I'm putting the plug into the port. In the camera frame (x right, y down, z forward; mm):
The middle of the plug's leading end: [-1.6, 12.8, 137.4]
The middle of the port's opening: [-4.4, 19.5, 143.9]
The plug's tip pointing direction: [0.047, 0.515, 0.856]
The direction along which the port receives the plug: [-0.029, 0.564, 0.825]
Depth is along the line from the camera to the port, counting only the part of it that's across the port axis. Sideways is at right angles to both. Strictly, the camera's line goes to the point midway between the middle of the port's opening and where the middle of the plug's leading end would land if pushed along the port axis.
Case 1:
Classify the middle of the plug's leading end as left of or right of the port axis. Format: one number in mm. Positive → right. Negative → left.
2.5
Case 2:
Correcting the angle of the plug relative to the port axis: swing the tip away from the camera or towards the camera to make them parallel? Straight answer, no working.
towards
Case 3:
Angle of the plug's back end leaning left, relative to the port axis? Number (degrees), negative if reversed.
4
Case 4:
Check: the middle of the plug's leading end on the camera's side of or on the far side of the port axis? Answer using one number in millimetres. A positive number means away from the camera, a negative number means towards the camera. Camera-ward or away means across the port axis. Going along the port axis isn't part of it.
1.9
